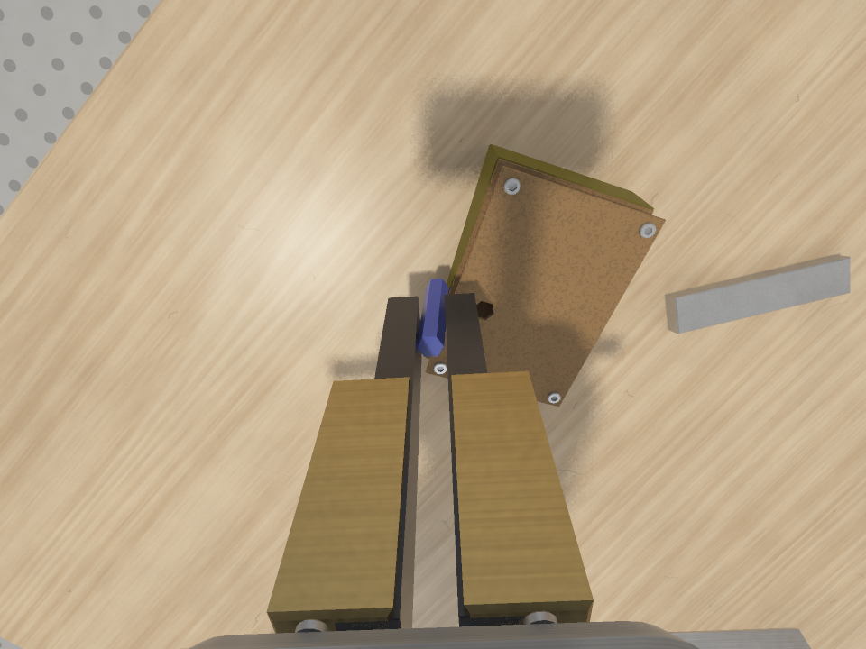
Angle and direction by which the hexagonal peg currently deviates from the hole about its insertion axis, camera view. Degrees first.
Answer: 21° counterclockwise
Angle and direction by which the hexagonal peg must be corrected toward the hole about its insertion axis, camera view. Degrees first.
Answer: 21° clockwise
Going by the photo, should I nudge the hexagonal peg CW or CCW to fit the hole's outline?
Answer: Nudge it 21° CW.
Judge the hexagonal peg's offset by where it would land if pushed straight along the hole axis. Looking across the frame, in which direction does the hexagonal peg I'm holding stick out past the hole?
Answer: To the left.
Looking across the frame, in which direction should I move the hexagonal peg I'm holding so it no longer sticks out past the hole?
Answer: To the right.
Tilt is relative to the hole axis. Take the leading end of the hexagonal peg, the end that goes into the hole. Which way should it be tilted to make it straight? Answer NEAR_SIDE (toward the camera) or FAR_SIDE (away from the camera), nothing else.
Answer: FAR_SIDE
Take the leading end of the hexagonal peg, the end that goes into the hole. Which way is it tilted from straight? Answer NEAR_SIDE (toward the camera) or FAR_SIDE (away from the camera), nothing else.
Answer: NEAR_SIDE
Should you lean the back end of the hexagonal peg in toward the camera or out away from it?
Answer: toward
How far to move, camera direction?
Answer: 14 mm away from the camera.
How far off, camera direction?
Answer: 14 mm too close to the camera.
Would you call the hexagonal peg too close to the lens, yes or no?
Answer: Yes
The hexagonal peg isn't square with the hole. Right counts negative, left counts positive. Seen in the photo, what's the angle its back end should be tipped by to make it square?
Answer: -4°
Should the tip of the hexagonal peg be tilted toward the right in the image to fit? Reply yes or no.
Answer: no
